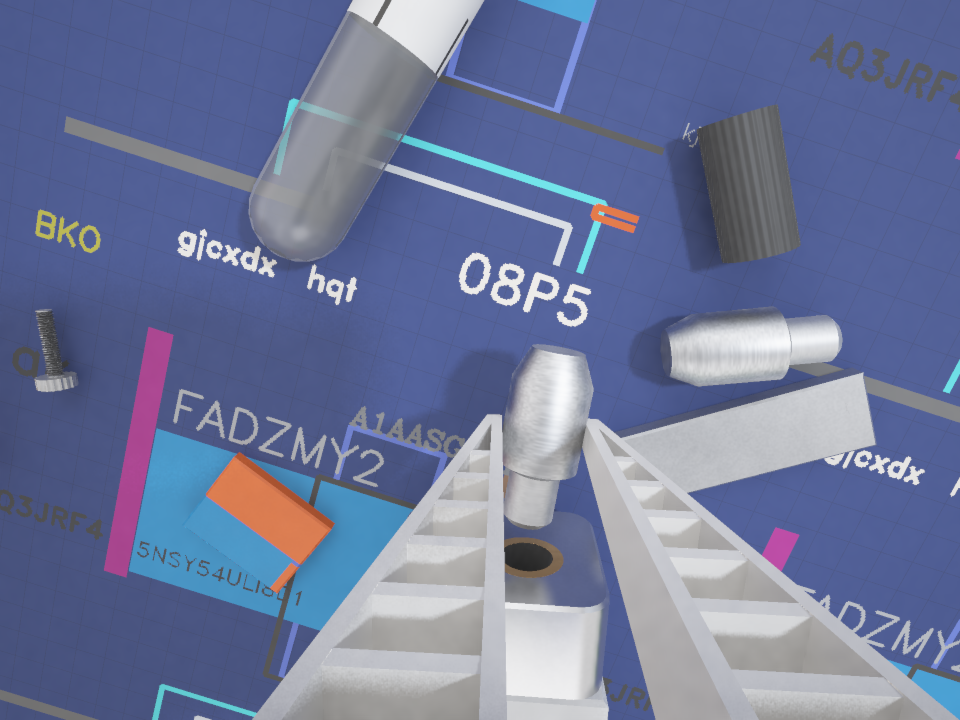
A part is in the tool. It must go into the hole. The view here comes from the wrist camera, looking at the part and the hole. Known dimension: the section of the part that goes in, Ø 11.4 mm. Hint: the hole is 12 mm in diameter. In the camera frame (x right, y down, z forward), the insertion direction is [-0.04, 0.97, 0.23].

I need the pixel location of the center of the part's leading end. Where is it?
x=525, y=521
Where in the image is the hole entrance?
x=526, y=556
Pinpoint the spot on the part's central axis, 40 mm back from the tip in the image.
x=558, y=351
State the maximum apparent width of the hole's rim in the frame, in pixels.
52 px
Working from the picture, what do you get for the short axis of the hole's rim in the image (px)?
28 px
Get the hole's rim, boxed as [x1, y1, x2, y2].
[500, 542, 552, 571]
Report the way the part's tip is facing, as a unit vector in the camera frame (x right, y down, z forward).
[-0.16, 0.97, 0.17]
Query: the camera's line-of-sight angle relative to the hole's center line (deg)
59°
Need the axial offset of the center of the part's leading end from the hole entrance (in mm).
8.2 mm
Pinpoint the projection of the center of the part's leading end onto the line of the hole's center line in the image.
x=528, y=524
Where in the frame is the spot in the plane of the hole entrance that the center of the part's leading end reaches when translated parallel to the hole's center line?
x=524, y=553
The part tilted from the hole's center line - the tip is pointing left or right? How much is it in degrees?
left, 7°
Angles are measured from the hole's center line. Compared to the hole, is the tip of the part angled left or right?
Left.
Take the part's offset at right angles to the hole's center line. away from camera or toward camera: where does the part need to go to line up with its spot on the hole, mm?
toward camera, 1.1 mm
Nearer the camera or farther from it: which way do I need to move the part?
Nearer the camera.
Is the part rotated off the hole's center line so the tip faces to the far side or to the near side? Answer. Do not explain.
near side
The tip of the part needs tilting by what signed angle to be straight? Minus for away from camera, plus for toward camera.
-4°
